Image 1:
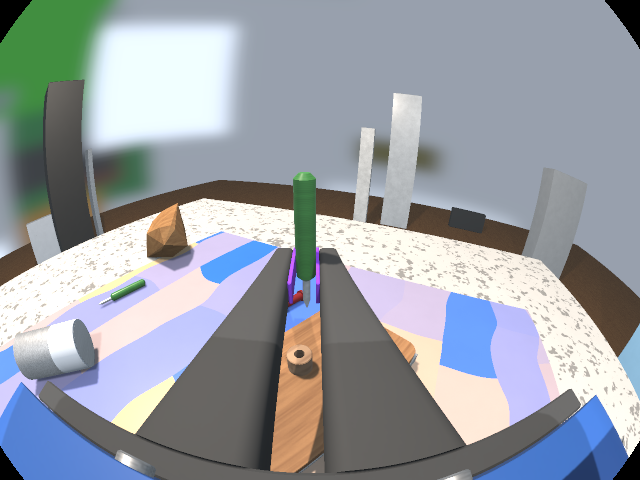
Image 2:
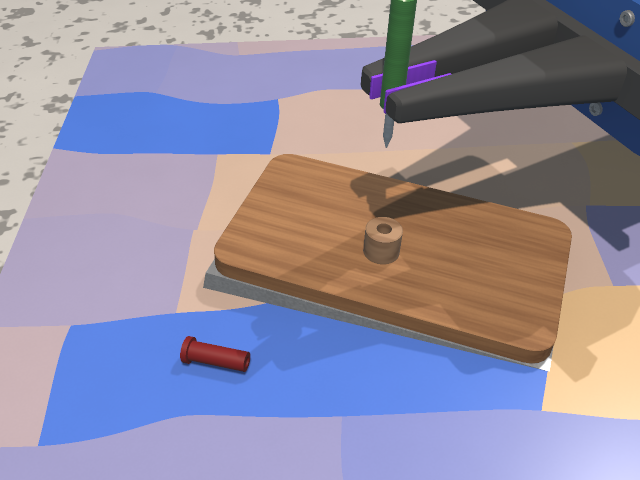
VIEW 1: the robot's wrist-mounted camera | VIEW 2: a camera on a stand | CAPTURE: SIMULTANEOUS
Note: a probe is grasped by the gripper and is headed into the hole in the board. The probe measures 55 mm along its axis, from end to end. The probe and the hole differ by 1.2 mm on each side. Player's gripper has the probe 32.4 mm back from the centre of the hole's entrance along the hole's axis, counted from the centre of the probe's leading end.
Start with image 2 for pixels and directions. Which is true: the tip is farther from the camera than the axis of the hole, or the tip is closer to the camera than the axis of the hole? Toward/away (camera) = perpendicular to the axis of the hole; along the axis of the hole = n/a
farther
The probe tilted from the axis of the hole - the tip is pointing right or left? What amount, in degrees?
0°
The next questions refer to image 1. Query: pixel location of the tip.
(307, 307)
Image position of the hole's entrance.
(299, 353)
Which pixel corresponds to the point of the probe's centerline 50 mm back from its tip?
(304, 186)
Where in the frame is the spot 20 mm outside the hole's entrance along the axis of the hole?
(297, 327)
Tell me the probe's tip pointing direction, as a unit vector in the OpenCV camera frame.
[-0.01, 0.90, 0.44]
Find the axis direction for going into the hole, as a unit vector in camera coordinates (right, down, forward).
[-0.01, 0.90, 0.44]
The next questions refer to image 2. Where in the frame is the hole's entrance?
(384, 228)
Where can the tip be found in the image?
(386, 147)
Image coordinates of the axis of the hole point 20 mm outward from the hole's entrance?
(389, 185)
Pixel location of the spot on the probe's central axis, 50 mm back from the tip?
(403, 4)
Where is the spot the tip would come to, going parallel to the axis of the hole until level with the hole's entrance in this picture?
(377, 220)
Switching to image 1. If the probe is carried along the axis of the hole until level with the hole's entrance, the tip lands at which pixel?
(308, 354)
